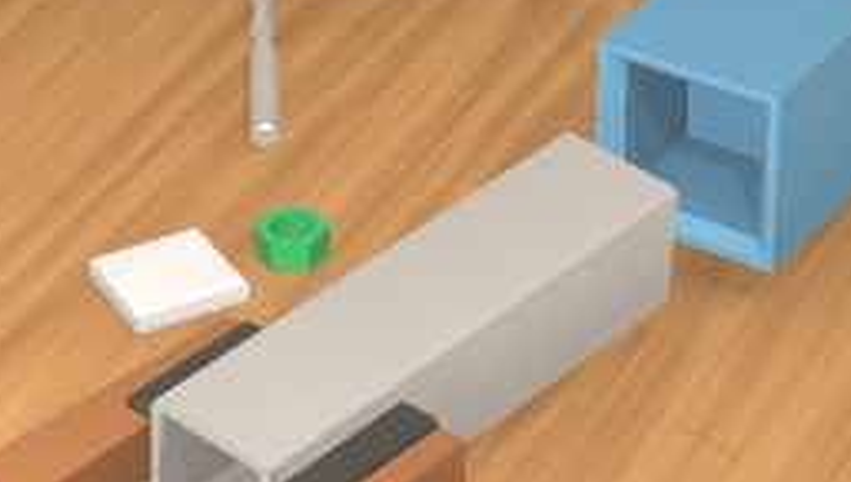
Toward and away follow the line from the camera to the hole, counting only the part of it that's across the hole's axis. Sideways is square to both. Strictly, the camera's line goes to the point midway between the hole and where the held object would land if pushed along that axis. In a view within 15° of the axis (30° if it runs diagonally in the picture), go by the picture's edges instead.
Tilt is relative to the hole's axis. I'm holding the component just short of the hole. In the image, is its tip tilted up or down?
Down
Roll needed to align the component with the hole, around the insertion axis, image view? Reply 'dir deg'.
ccw 4.2
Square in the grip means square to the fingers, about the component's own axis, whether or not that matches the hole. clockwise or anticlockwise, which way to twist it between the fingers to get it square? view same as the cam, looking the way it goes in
anticlockwise
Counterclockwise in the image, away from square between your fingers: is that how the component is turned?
No
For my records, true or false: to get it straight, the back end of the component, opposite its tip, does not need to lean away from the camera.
True
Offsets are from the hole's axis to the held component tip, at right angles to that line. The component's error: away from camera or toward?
Away from the camera.
